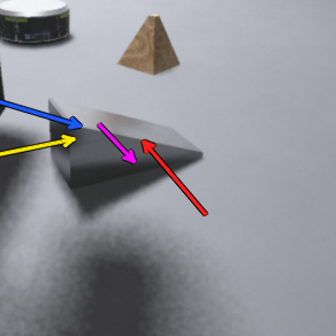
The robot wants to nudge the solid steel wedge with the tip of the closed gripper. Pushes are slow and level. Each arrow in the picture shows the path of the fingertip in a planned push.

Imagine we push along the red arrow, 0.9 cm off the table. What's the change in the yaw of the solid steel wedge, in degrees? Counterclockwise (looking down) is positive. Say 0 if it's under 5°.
39
